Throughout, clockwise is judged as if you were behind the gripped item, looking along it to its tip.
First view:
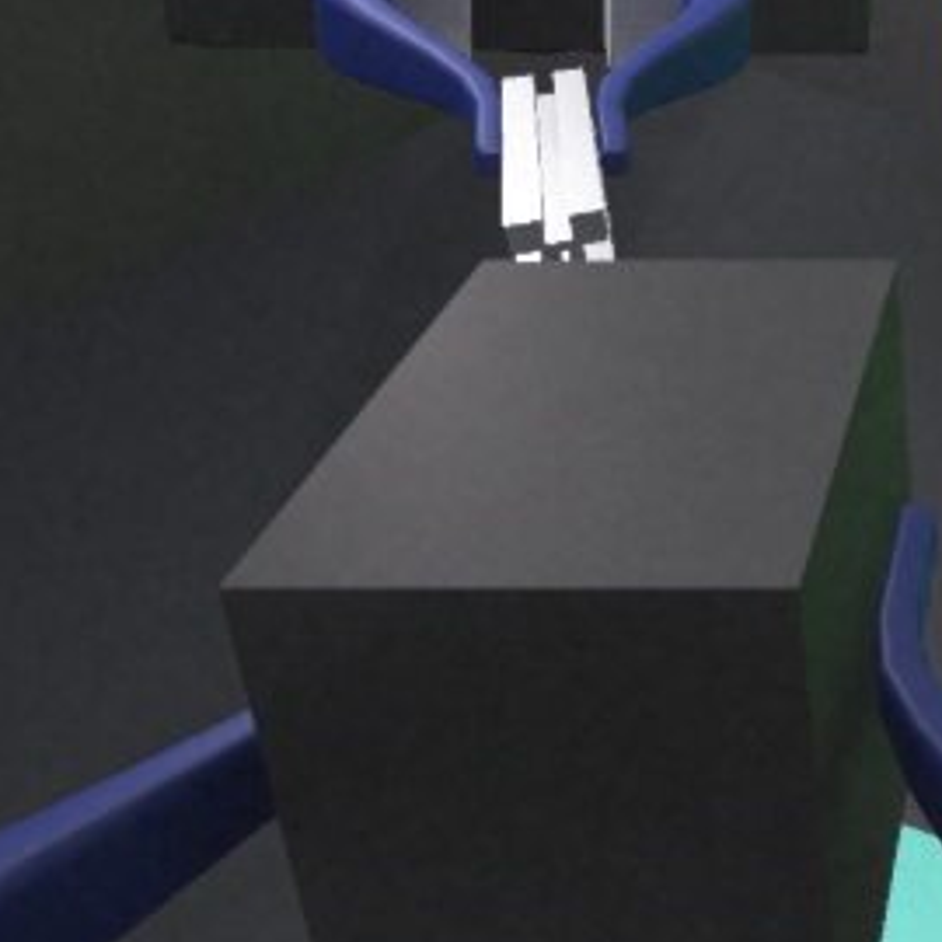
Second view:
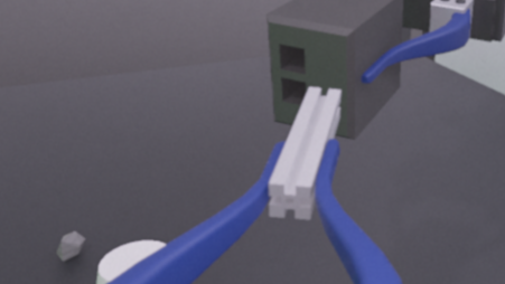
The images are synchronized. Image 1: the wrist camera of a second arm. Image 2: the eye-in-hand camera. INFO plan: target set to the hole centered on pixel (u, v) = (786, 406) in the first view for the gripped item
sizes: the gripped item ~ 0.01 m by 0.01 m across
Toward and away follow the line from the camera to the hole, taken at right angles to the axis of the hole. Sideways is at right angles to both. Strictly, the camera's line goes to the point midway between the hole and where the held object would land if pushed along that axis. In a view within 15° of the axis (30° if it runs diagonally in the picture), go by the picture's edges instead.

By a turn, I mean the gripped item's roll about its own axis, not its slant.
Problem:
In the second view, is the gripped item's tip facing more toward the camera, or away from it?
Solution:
Away

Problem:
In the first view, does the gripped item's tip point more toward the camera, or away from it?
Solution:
Toward

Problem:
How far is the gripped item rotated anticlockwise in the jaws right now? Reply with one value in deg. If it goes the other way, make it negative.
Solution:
-9
